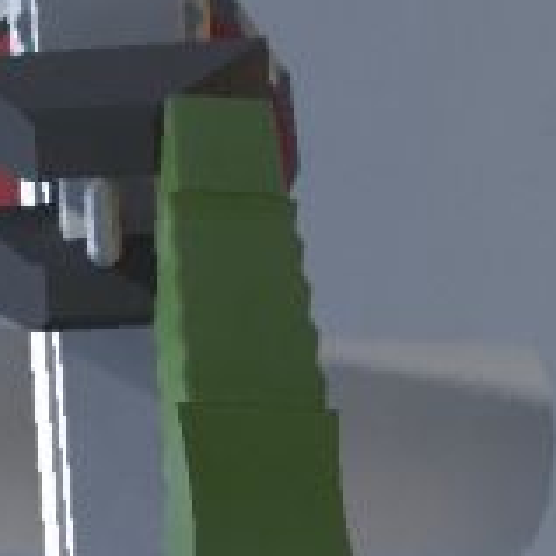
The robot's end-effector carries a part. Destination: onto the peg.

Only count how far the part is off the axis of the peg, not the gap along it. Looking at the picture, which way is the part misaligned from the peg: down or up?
Up
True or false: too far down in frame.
False
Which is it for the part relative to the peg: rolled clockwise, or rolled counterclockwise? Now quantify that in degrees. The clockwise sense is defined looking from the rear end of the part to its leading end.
8 degrees clockwise
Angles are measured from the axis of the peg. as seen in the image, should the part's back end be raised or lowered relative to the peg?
it should be raised.
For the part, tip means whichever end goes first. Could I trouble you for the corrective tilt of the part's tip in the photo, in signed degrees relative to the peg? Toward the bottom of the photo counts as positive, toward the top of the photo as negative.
+22°
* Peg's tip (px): (102, 223)
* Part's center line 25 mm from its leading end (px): (229, 312)
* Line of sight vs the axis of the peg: 3 degrees
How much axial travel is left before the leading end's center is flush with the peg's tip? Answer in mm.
Can't tell exactly when looking along the axis: roughly 0 to 7 mm. A side view would help.
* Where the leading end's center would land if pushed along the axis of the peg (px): (212, 169)
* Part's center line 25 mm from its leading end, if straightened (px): (219, 183)
